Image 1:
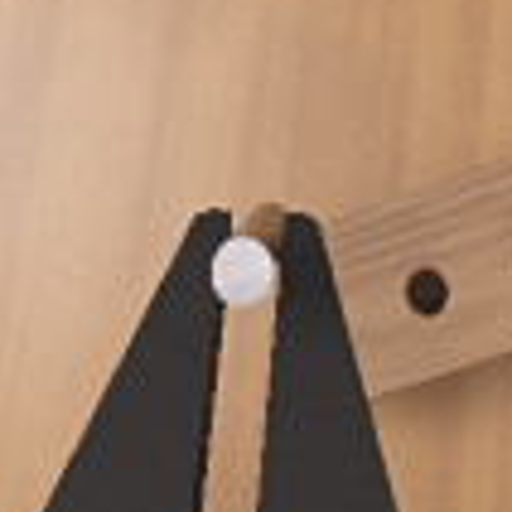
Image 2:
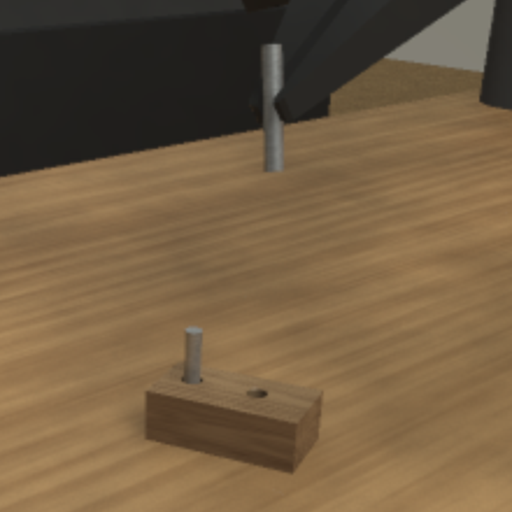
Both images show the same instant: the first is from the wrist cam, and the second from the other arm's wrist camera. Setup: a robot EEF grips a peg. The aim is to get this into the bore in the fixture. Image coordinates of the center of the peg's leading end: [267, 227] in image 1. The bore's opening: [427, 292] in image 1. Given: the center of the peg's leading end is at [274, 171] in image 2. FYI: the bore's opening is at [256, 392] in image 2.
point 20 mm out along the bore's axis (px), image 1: [399, 291]
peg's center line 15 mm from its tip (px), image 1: [256, 247]
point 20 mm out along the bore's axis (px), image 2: [261, 327]
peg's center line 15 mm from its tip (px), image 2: [273, 108]
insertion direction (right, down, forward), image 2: [-0.01, 0.88, 0.47]
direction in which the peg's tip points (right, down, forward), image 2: [0.05, 0.97, 0.23]
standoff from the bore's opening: 64.4 mm
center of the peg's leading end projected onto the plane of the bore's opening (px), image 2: [257, 403]
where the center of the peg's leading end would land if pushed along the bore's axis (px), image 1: [395, 248]

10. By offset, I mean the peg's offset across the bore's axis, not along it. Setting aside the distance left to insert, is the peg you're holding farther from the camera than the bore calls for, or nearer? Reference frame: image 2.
Nearer

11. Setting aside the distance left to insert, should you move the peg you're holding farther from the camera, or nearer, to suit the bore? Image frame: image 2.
Farther

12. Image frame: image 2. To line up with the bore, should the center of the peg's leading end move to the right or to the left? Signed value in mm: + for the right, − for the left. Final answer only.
-0.5

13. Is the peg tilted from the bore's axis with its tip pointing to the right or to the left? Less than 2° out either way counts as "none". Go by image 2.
right

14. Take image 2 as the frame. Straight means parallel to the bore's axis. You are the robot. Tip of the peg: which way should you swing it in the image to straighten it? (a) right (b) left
b

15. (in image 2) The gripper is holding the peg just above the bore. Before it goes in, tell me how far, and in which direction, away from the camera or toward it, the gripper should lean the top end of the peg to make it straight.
14 degrees, toward the camera

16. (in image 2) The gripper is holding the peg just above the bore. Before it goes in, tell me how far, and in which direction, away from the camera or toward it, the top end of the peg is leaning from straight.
14 degrees, away from the camera
